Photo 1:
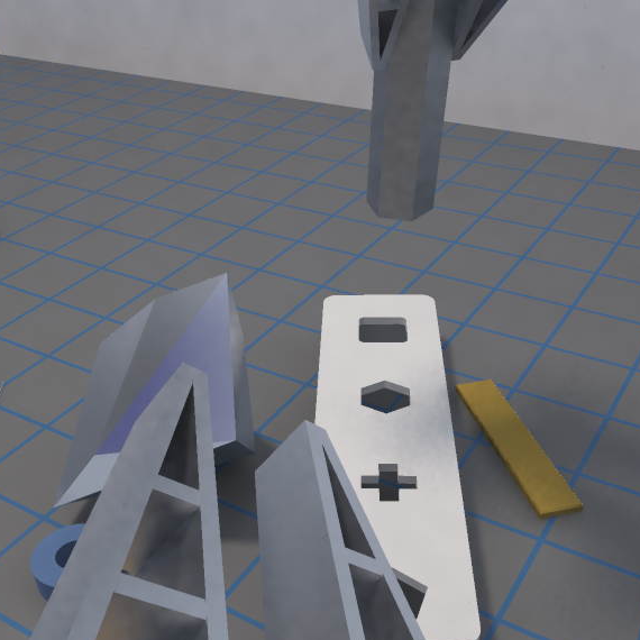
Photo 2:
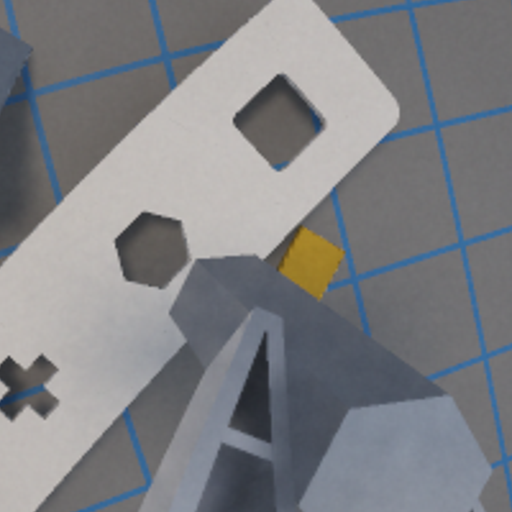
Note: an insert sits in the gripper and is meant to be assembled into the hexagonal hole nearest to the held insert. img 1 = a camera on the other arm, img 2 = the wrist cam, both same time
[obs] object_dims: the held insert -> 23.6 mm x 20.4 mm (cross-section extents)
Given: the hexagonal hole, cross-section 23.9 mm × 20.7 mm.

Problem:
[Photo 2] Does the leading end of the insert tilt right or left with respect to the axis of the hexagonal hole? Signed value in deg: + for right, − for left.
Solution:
3
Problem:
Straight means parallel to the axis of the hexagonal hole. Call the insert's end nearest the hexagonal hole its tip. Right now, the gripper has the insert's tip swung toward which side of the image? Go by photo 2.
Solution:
Right
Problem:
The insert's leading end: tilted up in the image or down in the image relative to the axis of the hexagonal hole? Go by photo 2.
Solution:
Up
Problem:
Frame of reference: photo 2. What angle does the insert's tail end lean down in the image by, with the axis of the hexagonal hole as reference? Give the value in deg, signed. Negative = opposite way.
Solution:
6
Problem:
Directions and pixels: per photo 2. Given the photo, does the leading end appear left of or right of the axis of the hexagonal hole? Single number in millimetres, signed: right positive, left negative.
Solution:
-2.1
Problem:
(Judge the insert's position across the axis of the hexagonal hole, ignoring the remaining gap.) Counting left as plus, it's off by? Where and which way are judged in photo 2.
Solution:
2.1 mm
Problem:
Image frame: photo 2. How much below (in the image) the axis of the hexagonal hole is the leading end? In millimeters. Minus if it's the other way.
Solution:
5.1
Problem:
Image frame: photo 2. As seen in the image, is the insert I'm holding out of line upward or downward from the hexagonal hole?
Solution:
downward
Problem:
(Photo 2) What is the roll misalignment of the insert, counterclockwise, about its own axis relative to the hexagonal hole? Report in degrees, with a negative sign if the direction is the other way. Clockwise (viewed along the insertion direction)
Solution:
19
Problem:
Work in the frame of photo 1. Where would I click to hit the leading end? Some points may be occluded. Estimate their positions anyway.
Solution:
(399, 204)
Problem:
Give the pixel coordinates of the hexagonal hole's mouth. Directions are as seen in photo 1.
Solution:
(385, 396)
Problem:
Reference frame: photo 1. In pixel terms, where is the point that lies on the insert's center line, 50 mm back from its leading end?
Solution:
(412, 57)
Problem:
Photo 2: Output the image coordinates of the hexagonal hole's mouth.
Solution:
(153, 250)
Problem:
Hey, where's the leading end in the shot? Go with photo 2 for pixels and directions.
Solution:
(227, 307)
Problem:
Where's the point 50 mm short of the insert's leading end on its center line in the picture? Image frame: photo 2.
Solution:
(303, 387)
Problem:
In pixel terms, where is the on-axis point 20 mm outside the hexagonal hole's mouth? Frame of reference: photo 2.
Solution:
(167, 255)
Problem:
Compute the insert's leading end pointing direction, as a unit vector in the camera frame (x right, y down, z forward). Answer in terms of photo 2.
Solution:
[-0.38, -0.31, 0.87]
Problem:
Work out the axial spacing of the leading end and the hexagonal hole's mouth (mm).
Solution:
86.8 mm
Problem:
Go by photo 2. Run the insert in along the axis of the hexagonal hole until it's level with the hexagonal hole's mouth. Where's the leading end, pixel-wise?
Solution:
(146, 268)
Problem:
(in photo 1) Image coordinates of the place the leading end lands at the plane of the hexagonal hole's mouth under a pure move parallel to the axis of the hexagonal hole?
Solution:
(391, 403)
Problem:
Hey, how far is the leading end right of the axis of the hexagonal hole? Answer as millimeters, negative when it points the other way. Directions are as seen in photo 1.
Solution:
2.6
